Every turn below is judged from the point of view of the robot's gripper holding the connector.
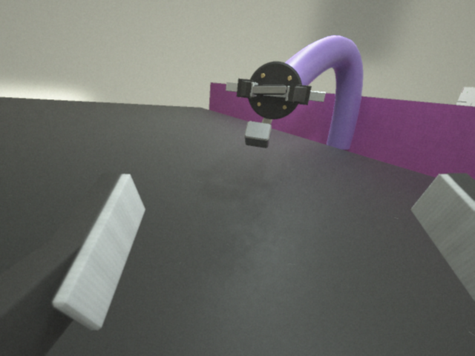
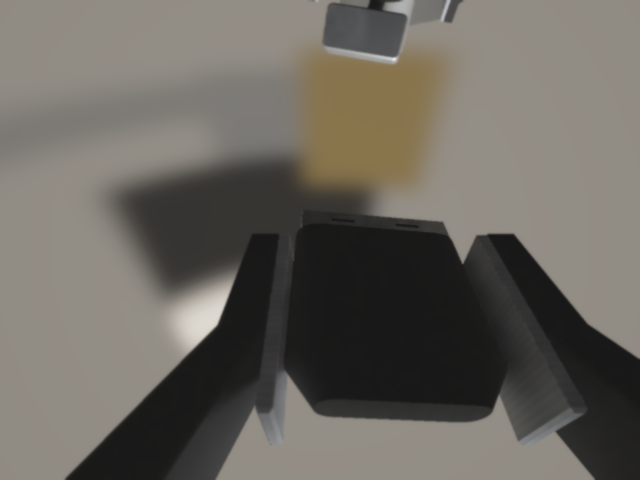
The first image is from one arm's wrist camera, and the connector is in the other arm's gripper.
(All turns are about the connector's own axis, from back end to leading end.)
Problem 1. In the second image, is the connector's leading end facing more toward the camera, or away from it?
Away
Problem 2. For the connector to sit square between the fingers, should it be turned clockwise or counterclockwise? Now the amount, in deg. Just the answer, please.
Counterclockwise, 5.9°
